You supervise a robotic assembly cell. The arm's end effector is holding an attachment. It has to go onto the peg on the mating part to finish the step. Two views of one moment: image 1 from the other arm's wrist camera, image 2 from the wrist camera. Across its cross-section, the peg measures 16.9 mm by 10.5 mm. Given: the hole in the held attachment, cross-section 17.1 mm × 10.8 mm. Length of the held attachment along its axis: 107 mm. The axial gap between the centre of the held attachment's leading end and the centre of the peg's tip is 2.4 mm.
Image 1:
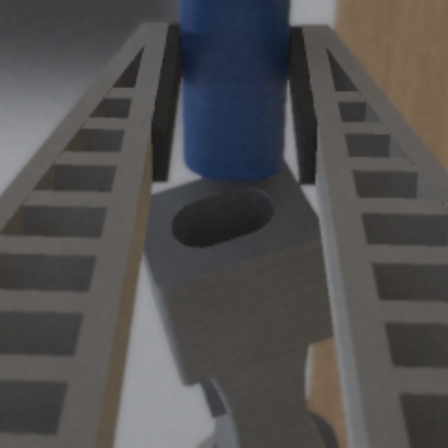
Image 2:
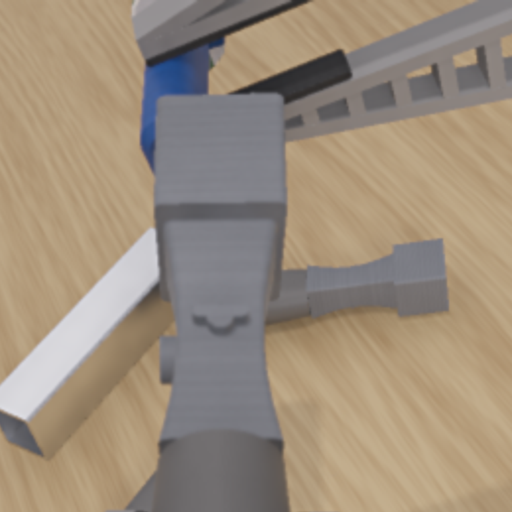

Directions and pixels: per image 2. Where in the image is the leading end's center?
(219, 150)
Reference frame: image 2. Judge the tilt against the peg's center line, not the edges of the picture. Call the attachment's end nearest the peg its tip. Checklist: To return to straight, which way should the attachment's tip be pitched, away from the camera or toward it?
The tip should be pitched 9° away from the camera.
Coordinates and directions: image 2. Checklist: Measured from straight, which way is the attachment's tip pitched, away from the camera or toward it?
The tip is pitched 9° toward the camera.
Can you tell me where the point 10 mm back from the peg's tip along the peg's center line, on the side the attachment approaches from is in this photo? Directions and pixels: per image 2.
(172, 199)
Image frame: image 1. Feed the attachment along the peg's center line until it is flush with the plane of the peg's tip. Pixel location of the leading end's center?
(222, 205)
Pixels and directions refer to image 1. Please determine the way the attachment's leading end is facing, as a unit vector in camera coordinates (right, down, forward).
[-0.18, -0.84, -0.52]
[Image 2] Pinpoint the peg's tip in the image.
(173, 162)
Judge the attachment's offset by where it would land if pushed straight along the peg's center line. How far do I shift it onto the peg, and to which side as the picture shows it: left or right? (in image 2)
8 mm to the left
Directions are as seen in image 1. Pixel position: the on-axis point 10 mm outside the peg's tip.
(233, 213)
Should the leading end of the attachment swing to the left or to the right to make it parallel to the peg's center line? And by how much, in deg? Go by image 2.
Right, 1 degree
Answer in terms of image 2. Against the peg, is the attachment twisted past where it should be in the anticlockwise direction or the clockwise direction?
clockwise
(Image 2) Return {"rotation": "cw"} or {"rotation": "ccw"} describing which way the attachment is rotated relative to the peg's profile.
{"rotation": "cw"}
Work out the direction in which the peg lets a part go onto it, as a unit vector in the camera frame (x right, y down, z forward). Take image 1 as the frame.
[-0.02, -0.87, -0.50]
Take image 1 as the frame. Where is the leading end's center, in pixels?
(222, 216)
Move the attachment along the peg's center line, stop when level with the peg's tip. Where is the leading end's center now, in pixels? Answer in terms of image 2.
(219, 142)
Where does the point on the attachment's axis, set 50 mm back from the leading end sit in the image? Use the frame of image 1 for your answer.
(264, 411)
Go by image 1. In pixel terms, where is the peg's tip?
(233, 167)
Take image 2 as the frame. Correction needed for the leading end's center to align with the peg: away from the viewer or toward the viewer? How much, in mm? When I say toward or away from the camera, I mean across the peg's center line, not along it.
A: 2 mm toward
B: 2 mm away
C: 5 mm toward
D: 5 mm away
D
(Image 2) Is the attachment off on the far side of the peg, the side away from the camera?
No
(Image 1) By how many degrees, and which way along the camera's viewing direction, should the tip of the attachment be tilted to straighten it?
3° away from the camera
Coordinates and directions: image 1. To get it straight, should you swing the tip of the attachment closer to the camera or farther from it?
farther
